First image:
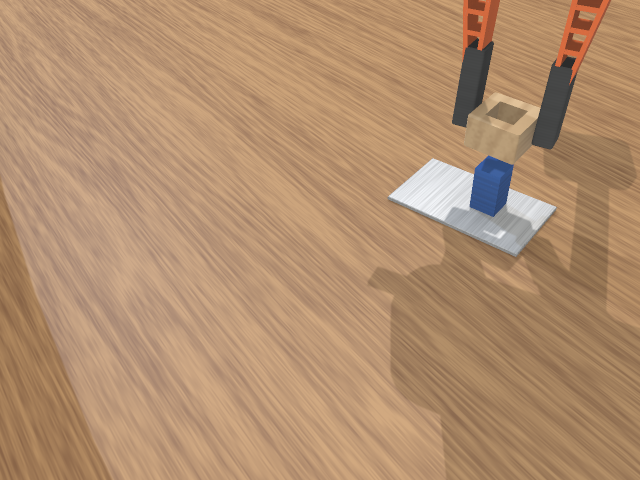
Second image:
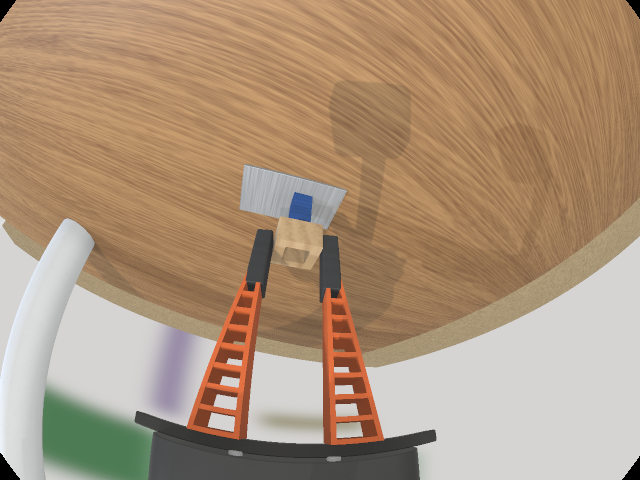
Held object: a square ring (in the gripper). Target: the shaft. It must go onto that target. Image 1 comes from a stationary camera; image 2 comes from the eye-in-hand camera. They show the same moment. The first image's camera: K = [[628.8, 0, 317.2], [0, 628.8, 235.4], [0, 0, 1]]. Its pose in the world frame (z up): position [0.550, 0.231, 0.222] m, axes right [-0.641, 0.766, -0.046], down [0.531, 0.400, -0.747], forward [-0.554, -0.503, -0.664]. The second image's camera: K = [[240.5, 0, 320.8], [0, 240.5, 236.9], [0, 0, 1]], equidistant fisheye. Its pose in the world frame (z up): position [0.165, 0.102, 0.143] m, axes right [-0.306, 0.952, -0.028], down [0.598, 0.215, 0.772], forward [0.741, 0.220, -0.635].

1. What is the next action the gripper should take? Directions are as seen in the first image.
Shift the square ring 1 mm to the left and 5 mm toward the viewer. Then guide it straight on.
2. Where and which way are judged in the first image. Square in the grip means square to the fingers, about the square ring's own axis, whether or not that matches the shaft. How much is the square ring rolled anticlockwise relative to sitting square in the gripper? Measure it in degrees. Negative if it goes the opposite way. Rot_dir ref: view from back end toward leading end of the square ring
-10
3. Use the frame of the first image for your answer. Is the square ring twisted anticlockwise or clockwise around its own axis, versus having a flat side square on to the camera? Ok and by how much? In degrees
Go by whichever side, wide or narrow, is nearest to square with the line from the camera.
clockwise, 22°
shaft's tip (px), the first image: (494,166)
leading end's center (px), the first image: (500,142)
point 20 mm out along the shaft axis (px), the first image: (500,133)
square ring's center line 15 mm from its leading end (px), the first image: (505,117)
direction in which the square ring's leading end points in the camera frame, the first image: [0.04, 0.72, 0.69]
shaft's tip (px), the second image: (298,225)
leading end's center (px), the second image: (297,233)
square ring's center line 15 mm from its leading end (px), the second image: (295,252)
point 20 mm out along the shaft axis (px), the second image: (295,247)
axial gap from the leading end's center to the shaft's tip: 12 mm
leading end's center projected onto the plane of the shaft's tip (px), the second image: (298,220)
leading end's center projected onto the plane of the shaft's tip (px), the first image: (497,161)
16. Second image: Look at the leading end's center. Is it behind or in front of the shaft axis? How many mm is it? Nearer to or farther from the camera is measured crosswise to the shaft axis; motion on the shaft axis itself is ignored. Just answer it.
in front, 5 mm
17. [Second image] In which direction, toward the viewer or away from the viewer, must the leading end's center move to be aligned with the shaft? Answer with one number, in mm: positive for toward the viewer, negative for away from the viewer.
-5
